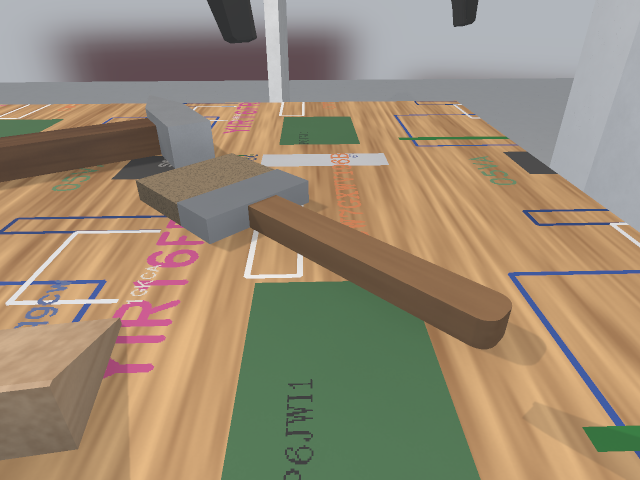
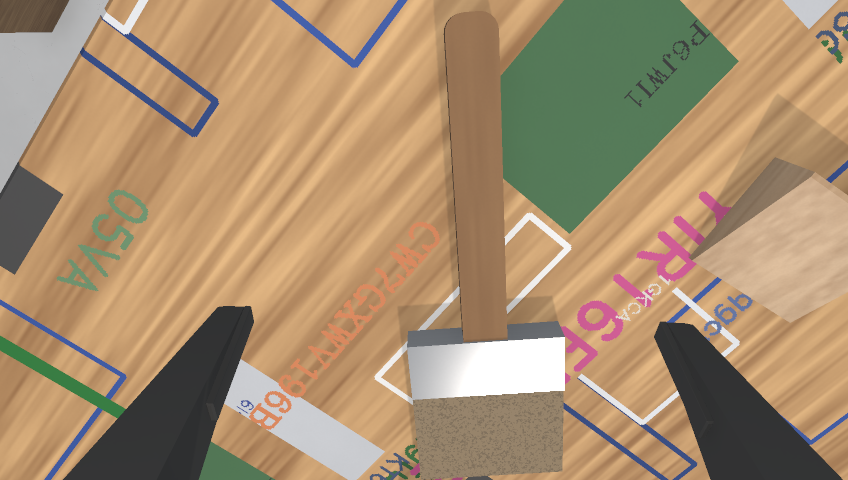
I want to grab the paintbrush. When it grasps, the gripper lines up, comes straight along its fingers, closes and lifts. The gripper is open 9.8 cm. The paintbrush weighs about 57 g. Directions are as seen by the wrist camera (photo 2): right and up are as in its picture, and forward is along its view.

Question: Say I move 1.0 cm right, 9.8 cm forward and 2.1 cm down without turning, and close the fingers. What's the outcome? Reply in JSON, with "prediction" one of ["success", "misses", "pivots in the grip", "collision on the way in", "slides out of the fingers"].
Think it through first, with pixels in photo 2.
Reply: Open fingertips: (349, 332) and (581, 341)
Their height above the table: 0.6 cm
Way in: clear.
The fingers overlap it by 0.8 cm from their tips.
Width at the pads: 6.4 cm
Once gripped, the pads press on it head-on.
Weight: about 57 g
Center of mass: (484, 334)
The pads can hold that.
Answer: {"prediction": "success"}

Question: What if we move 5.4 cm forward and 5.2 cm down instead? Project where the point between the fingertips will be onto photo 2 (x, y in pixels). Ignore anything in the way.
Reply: (446, 450)

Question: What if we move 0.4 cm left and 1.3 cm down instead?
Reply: (439, 374)

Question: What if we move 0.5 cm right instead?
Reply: (477, 321)

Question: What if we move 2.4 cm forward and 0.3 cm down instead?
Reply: (450, 319)

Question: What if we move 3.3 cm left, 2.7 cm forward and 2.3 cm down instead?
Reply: (337, 387)

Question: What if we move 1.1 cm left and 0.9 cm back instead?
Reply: (410, 326)

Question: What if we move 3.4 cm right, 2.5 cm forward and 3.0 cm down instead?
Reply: (569, 412)
